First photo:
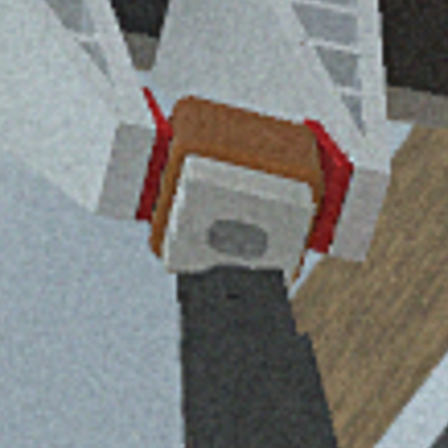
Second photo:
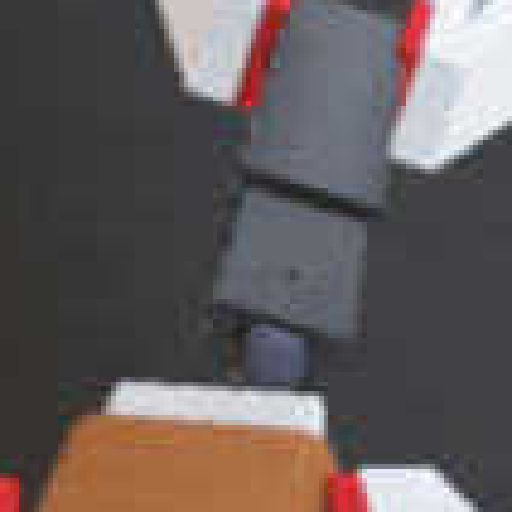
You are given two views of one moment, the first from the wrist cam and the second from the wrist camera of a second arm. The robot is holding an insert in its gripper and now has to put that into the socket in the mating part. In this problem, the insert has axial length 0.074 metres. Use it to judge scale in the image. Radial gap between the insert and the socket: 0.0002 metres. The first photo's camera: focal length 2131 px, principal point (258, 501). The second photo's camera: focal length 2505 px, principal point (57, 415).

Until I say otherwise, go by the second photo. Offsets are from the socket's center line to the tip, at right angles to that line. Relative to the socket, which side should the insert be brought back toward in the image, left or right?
Left
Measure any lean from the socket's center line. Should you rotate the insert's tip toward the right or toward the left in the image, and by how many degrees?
Toward the left, 2.4°
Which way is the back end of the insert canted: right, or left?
It's canted left.
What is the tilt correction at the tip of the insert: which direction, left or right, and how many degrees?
Left, 2.4°
